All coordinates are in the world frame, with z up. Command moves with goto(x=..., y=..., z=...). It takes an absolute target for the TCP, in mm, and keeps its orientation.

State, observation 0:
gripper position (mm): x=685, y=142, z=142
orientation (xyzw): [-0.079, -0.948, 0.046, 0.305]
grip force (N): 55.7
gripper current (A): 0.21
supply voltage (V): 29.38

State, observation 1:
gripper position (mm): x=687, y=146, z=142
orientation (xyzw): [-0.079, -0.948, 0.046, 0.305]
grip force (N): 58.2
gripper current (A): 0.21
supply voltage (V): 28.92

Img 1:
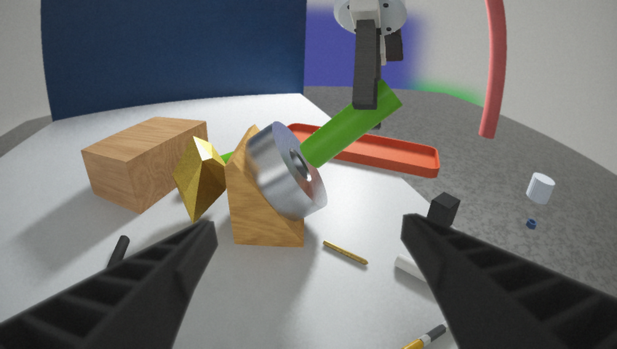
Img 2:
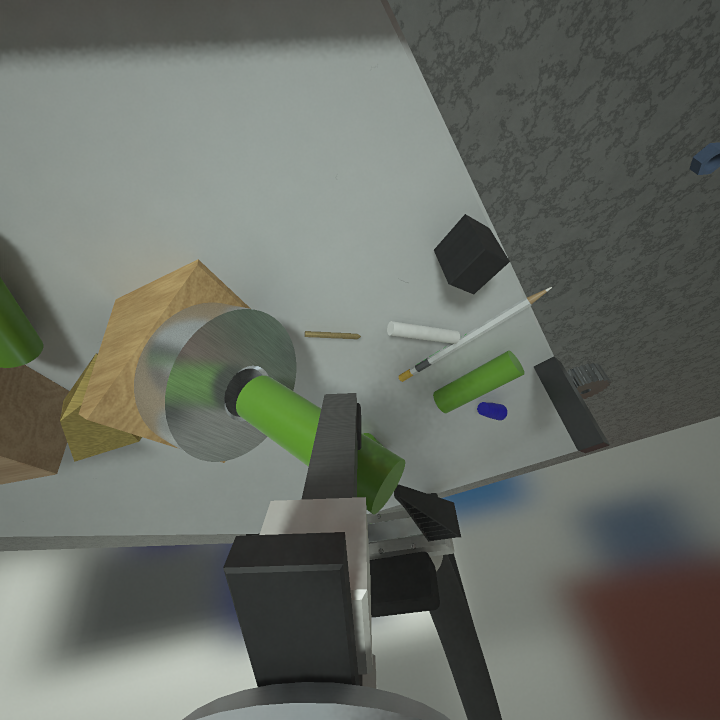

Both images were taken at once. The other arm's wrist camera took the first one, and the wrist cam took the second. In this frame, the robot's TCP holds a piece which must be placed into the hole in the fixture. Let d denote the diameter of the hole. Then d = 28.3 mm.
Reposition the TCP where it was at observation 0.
goto(x=685, y=142, z=142)
